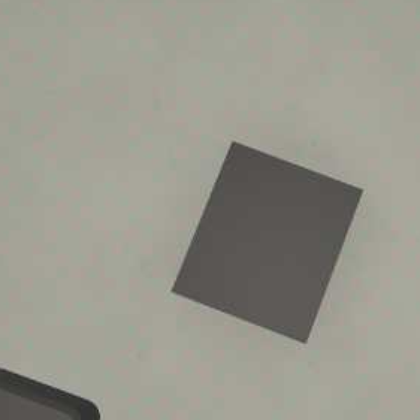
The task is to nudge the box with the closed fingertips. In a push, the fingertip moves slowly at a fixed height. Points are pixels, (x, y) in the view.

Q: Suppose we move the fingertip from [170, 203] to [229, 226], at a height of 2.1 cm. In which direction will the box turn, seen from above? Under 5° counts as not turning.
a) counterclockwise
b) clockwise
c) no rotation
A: c
